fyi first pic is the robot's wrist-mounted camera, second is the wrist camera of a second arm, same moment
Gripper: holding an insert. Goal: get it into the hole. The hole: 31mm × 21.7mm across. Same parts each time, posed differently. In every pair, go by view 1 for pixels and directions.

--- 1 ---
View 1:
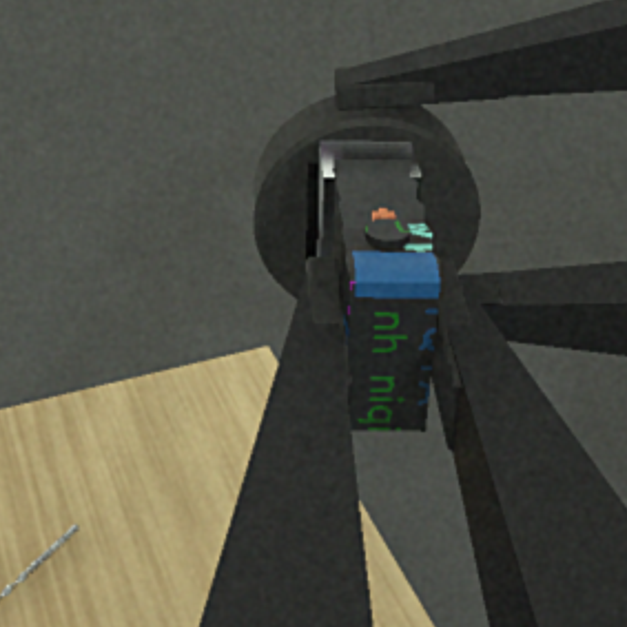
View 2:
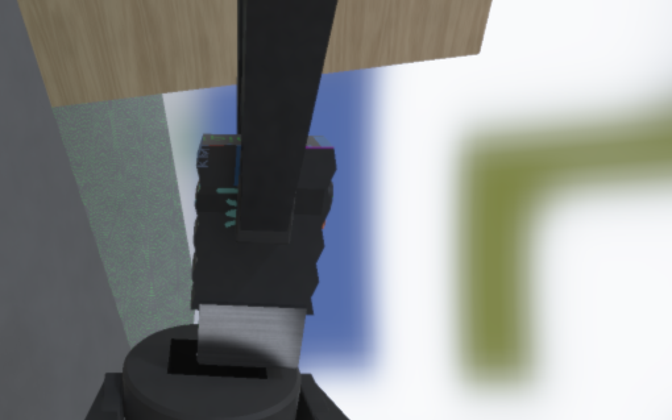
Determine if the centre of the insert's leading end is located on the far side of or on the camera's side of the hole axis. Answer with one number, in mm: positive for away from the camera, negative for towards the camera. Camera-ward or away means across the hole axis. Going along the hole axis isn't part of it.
-8.0

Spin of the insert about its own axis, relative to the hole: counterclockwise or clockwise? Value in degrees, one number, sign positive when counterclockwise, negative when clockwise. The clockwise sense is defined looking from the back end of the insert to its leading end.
0

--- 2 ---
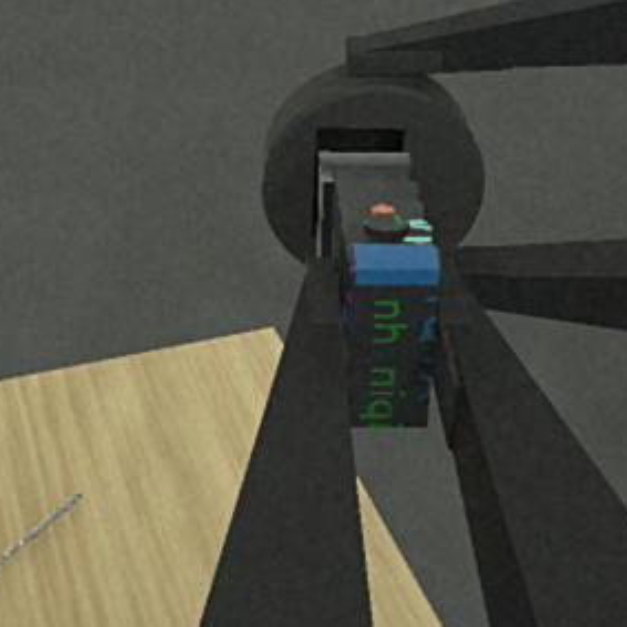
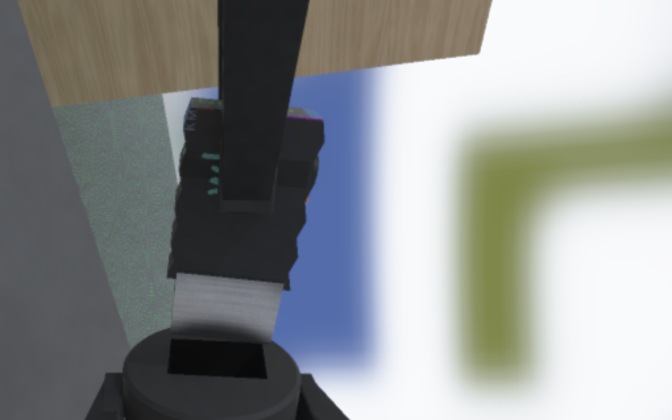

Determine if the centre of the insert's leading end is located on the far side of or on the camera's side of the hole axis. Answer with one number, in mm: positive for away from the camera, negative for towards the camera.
0.1

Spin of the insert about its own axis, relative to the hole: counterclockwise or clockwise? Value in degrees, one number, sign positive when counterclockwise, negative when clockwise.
1

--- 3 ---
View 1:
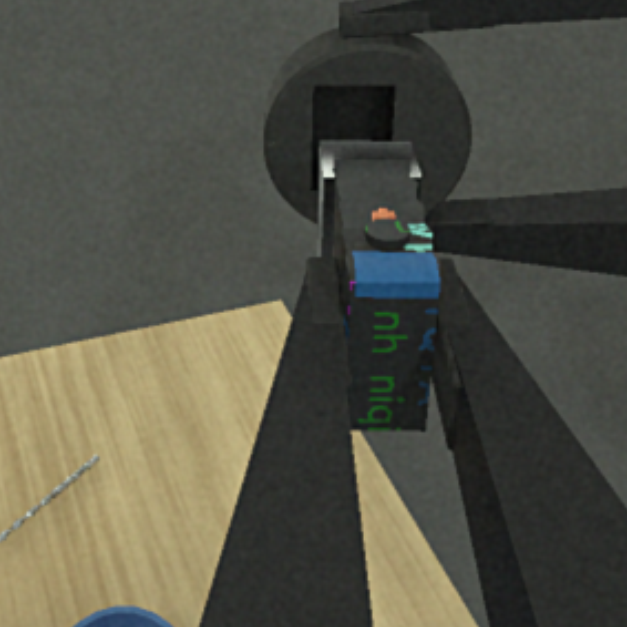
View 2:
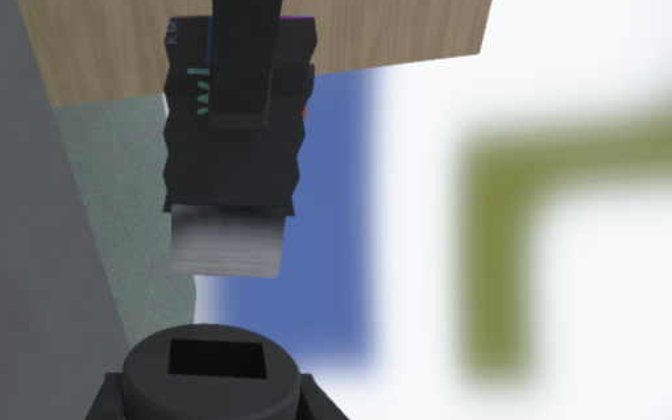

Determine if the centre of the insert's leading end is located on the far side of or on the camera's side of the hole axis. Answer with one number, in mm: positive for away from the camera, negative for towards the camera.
0.0

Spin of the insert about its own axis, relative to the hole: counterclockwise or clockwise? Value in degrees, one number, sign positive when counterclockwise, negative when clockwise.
0

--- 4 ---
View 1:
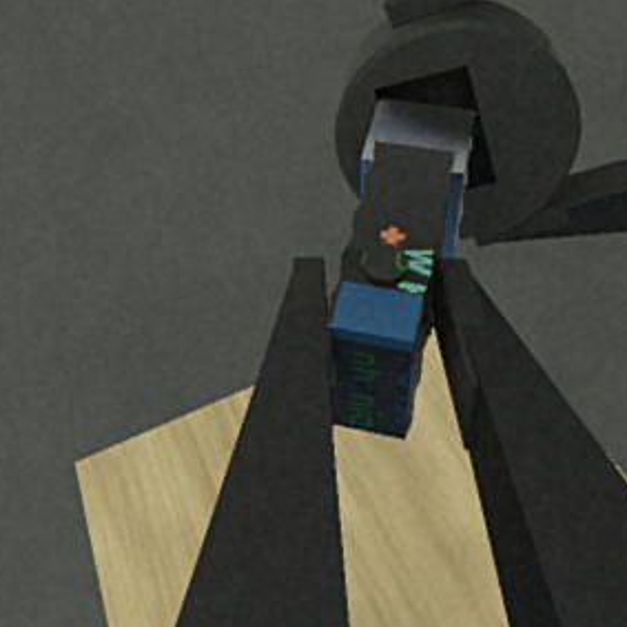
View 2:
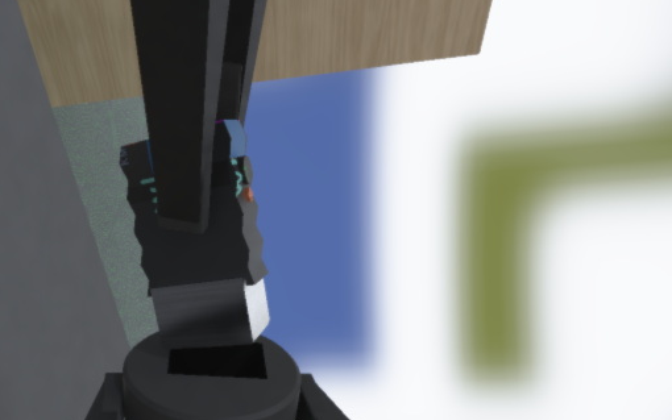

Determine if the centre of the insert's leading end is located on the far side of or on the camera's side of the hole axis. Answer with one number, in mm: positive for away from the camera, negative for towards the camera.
0.7

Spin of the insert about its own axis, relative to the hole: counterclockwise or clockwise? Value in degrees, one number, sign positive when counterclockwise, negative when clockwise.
-18

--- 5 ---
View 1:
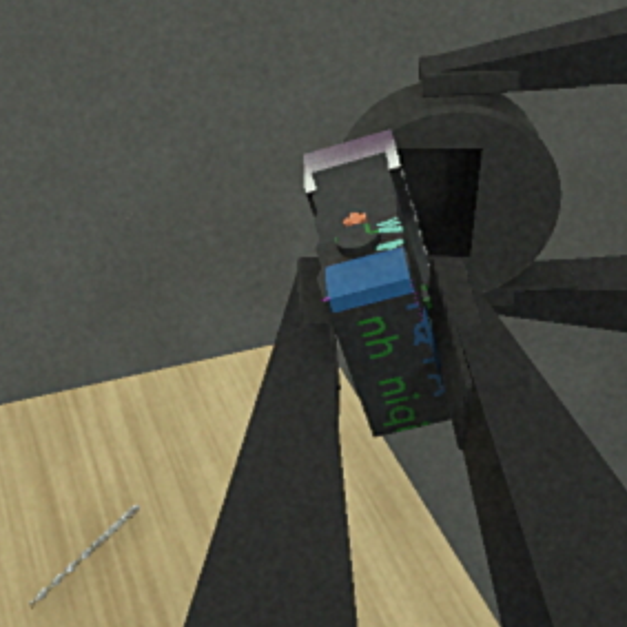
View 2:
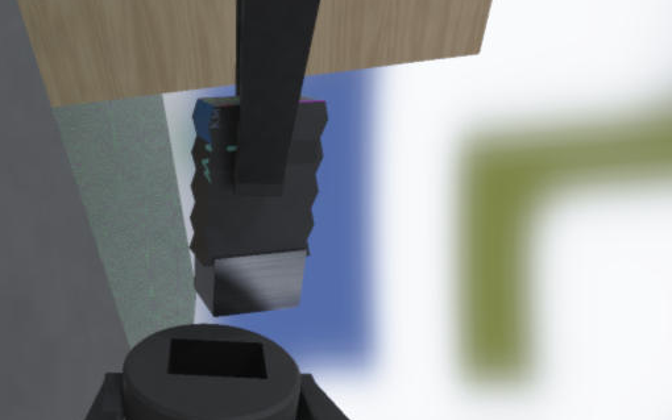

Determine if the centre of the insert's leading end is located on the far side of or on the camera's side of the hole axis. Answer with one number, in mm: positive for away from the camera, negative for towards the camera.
-13.7

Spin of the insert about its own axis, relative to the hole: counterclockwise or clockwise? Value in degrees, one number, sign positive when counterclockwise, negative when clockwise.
18

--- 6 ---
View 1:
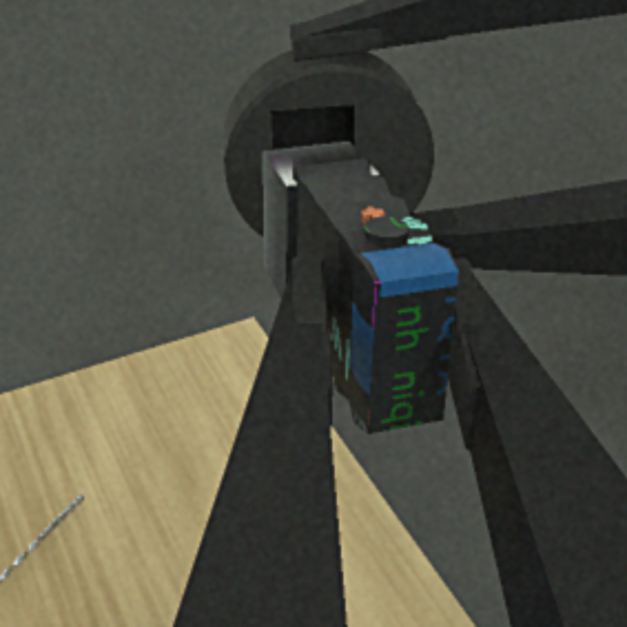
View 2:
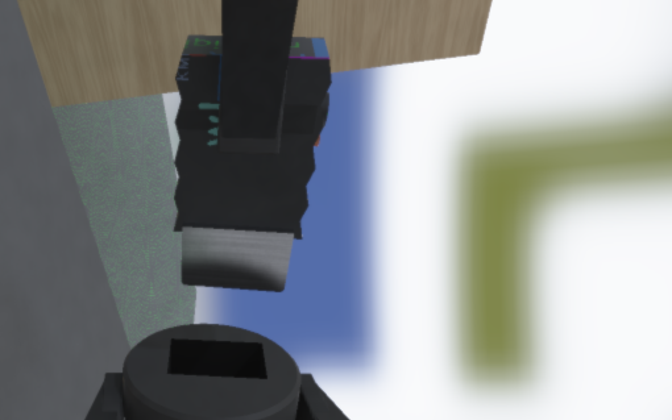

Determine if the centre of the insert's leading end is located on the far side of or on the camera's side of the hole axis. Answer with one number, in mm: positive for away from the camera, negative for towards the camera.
-4.3

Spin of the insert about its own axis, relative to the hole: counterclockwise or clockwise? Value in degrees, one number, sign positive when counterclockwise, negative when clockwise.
-3
